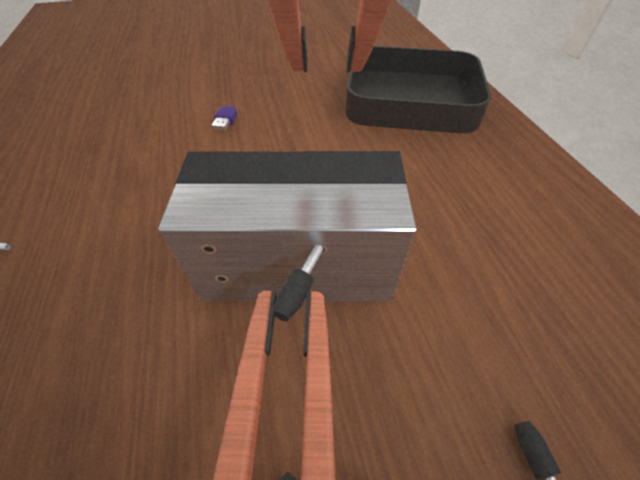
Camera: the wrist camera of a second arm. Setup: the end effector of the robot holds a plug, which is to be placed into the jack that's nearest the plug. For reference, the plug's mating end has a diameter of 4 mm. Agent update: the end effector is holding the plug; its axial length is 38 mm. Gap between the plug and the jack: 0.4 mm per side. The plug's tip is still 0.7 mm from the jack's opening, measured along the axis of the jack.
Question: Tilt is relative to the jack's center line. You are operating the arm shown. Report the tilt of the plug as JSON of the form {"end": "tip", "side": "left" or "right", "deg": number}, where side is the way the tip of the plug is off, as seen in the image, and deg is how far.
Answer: {"end": "tip", "side": "right", "deg": 23.3}
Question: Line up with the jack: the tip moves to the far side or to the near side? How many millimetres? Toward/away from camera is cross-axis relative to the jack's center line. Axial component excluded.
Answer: far side, 3 mm
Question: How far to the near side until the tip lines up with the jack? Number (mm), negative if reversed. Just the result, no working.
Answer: -3
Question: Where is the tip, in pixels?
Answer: [319, 246]
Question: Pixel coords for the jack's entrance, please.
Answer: [319, 249]
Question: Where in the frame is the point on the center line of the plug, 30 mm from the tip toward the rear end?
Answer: [290, 299]
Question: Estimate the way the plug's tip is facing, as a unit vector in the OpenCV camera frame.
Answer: [0.40, -0.71, 0.58]
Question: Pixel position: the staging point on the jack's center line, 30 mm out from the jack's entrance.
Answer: [319, 307]
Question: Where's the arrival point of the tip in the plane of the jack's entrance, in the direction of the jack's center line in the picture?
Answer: [319, 245]
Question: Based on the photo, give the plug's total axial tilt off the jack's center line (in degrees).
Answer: 23.3°
